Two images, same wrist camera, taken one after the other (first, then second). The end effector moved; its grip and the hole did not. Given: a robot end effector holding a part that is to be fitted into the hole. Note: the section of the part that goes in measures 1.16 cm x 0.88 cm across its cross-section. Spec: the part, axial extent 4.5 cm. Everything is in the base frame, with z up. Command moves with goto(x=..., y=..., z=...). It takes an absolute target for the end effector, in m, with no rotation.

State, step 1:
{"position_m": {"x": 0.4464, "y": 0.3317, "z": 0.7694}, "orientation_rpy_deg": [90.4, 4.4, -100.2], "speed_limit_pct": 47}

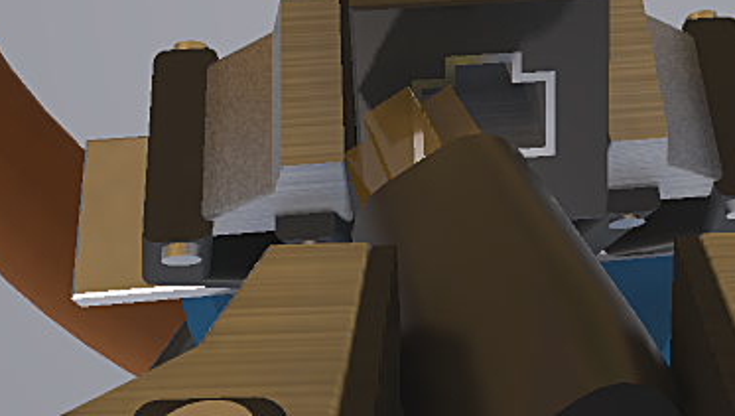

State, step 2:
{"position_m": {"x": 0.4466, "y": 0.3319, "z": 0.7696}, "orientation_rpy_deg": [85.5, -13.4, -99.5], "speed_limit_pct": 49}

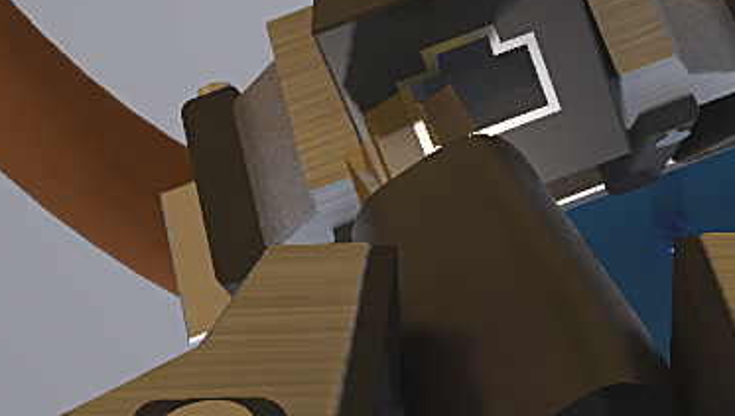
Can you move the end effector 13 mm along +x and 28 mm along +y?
goto(x=0.4596, y=0.3599, z=0.7696)
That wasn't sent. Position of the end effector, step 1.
{"x": 0.4464, "y": 0.3317, "z": 0.7694}
